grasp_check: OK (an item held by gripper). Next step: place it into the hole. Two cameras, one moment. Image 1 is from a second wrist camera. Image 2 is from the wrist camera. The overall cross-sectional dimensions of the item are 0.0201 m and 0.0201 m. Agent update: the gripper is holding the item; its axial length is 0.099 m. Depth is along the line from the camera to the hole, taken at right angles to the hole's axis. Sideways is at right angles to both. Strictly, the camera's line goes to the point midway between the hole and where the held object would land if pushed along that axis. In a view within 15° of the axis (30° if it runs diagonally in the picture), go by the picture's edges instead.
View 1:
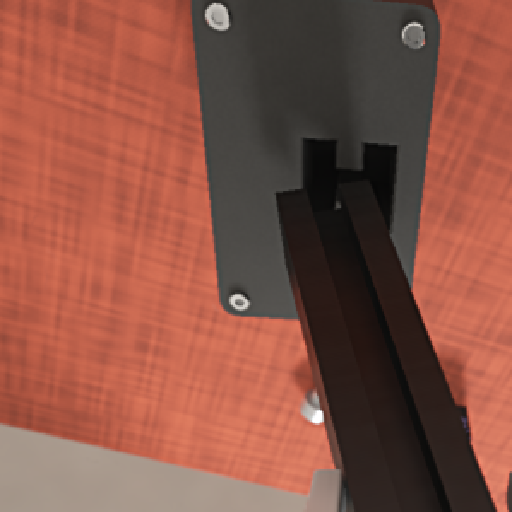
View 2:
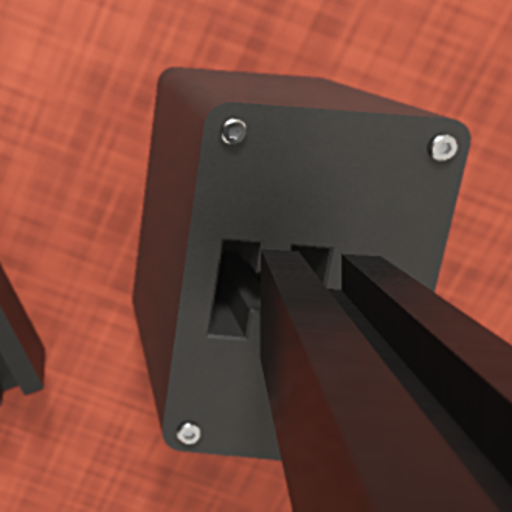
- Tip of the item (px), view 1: (324, 220)
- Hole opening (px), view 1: (348, 187)
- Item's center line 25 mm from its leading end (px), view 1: (348, 297)
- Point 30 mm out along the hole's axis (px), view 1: (343, 248)
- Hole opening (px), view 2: (268, 293)
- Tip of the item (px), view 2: (317, 305)
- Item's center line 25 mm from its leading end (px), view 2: (345, 349)
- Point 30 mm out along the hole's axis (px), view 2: (332, 384)
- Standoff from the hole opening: 10.8 mm
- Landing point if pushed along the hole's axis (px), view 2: (296, 279)
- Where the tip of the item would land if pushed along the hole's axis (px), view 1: (327, 199)
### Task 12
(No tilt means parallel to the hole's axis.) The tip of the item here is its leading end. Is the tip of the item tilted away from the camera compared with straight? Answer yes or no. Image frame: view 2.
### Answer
yes
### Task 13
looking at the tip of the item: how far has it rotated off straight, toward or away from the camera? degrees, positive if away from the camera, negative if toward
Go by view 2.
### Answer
+19°
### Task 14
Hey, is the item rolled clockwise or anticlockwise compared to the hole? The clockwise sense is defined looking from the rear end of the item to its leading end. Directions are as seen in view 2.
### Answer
Anticlockwise
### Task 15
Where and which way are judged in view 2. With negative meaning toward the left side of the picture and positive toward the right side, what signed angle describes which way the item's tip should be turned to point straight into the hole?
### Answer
-3°
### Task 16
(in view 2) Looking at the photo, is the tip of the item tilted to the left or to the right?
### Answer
To the right.
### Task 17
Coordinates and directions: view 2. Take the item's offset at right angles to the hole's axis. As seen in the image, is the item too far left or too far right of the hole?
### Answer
Too far right
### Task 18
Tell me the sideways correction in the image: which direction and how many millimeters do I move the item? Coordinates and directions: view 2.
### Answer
Left, 6.0 mm
